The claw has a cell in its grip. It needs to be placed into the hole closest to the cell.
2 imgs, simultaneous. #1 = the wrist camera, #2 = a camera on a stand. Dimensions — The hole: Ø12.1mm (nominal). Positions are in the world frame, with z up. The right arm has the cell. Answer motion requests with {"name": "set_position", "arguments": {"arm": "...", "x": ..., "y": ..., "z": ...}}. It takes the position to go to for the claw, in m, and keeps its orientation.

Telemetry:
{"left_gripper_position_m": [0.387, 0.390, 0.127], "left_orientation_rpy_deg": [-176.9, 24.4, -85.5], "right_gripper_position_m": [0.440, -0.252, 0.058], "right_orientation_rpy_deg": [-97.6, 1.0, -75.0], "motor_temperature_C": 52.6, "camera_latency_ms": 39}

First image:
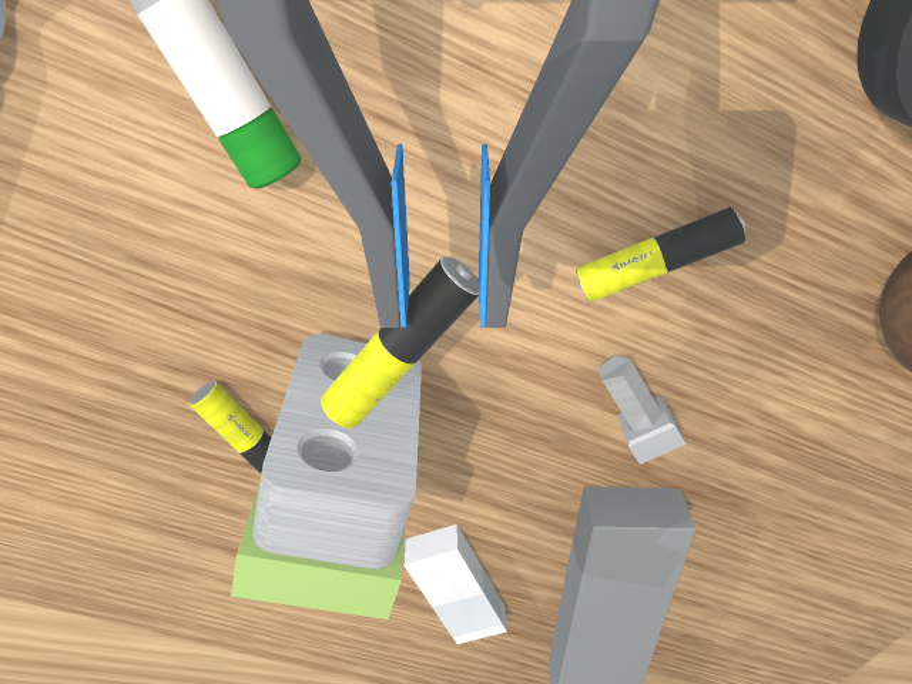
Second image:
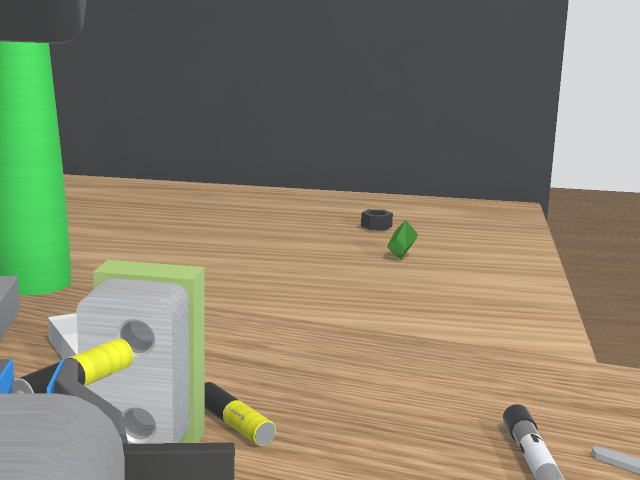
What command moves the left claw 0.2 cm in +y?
{"name": "set_position", "arguments": {"arm": "left", "x": 0.387, "y": 0.392, "z": 0.127}}
